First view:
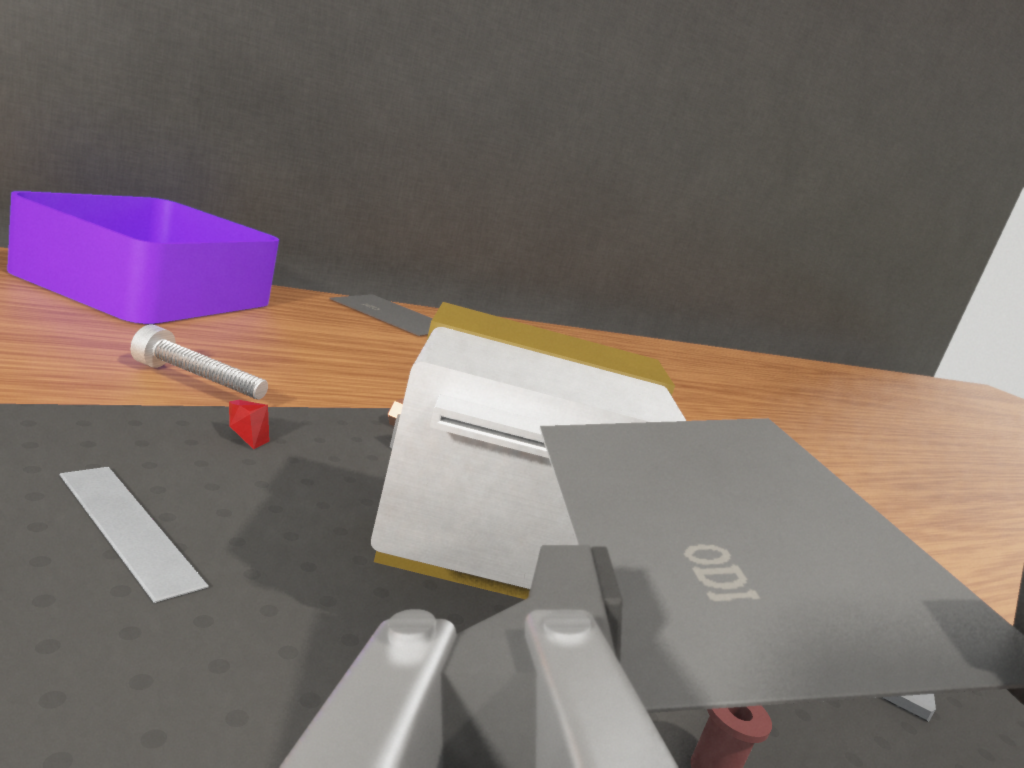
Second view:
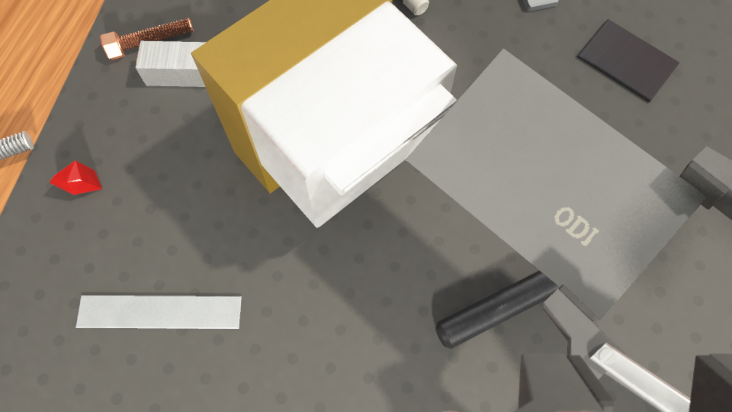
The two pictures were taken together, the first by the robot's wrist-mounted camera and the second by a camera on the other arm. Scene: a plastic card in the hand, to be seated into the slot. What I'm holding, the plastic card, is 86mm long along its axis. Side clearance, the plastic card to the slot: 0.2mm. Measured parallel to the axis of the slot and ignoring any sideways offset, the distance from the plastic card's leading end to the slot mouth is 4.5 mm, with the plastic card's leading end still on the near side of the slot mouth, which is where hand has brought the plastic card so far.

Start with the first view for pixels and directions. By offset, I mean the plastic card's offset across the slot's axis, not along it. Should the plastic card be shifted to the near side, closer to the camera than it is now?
No
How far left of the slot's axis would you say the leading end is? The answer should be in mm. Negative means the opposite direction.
-26
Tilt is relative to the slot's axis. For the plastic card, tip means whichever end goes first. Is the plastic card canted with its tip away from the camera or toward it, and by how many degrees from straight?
Tip toward the camera, 3°
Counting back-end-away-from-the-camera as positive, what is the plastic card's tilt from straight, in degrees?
3 degrees
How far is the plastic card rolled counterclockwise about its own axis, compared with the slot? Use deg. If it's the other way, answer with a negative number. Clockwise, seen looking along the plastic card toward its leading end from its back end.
15
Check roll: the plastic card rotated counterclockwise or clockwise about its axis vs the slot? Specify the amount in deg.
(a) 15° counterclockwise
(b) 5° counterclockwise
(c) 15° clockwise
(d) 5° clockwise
a
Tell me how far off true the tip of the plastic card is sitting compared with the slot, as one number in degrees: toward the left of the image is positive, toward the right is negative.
6°
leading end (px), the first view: (655, 423)
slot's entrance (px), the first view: (549, 447)
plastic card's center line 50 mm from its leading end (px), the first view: (739, 536)
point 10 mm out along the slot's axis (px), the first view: (550, 464)
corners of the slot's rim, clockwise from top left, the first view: (445, 417), (653, 471), (651, 476), (443, 422)
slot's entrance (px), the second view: (400, 147)
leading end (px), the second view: (454, 104)
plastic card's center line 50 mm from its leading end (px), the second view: (565, 190)
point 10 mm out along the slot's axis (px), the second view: (418, 165)
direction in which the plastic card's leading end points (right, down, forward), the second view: [-0.73, -0.64, 0.25]
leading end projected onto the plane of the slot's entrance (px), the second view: (445, 95)
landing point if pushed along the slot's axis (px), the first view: (652, 416)
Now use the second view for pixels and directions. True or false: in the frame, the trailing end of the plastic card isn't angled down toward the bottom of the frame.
True
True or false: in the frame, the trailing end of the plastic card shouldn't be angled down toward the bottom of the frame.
False
